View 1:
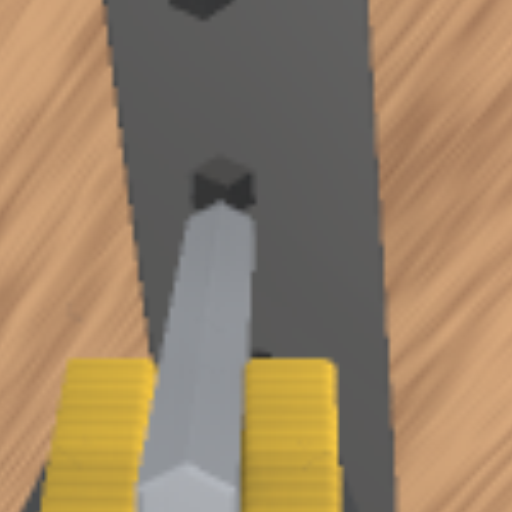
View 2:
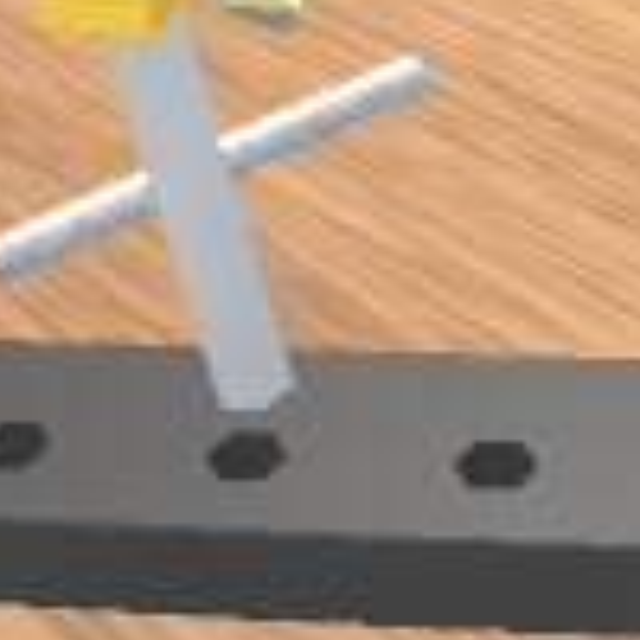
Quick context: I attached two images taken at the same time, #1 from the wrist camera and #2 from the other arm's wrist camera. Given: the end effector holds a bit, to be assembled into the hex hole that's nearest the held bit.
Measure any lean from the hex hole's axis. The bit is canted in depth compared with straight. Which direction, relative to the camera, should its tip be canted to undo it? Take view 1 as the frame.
Toward the camera

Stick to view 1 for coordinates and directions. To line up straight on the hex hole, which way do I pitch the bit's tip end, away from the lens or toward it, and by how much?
Toward the lens, 9°

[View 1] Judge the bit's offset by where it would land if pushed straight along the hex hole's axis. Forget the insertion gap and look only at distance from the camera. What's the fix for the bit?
Move it toward the camera.
